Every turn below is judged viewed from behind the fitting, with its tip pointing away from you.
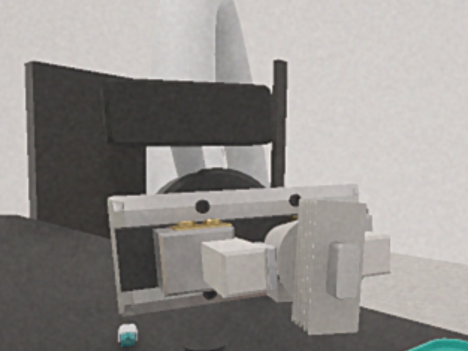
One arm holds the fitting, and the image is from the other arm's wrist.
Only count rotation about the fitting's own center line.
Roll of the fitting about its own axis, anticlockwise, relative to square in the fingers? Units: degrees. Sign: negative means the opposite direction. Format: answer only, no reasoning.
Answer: 7

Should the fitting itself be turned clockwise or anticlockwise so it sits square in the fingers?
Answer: clockwise
